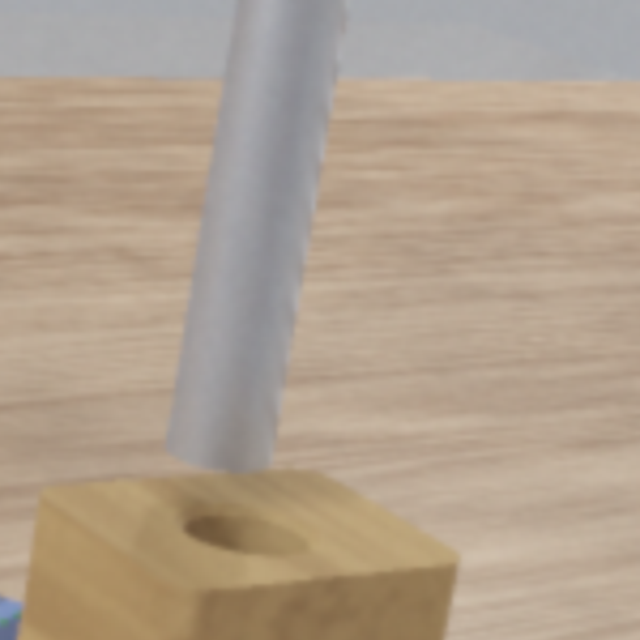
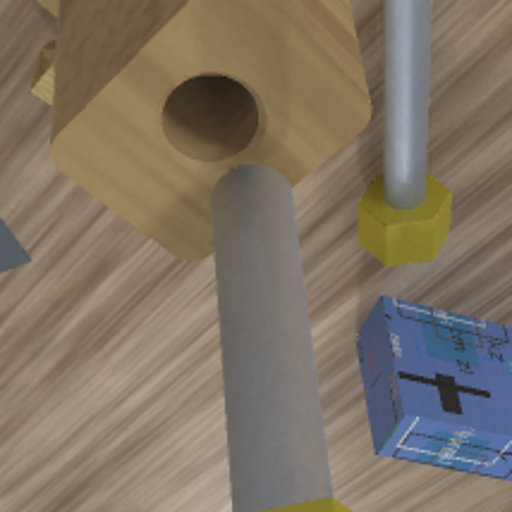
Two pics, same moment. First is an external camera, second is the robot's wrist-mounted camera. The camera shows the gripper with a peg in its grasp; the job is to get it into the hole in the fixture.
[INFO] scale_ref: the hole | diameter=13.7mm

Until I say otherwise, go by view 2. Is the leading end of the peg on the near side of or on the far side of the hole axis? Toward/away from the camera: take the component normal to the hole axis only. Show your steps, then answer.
View 2: tip at (251, 199), hole at (210, 124)
View 1: tip at (218, 454), hole at (247, 529)
Let g be the gap along the axis, d the offset away from view 2's camera, and s the offset to the right in view 2
s ≈ 4.8 mm
In view 2 it looks 10.5 mm out along the axis: 0.56 g + 0.83 d - 0.02 s = 10.5
In view 1 it looks 7.6 mm out along the axis: 0.94 g + 0.33 d + 0.01 s = 7.6
Solving: g = 4.7 mm, d = 9.6 mm
Answer: Far side
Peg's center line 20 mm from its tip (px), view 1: (247, 280)
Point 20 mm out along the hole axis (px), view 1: (277, 351)
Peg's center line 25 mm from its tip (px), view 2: (264, 321)
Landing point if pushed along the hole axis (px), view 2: (249, 179)
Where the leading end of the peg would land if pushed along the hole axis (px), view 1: (212, 493)
